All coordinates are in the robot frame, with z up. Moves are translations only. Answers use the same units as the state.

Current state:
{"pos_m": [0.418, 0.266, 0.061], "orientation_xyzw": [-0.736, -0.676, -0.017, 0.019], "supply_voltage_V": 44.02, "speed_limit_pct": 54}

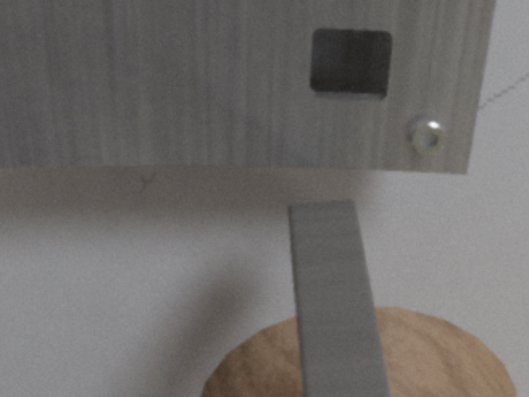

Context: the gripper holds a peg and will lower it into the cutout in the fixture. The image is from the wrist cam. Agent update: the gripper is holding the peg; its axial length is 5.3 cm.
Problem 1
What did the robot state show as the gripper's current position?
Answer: [0.418, 0.266, 0.061]

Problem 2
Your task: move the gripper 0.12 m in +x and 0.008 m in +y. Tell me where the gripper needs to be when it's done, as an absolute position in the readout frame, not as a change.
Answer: [0.538, 0.274, 0.061]

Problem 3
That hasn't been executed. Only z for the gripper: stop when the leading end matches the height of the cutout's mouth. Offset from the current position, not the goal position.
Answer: [0.000, 0.000, -0.001]
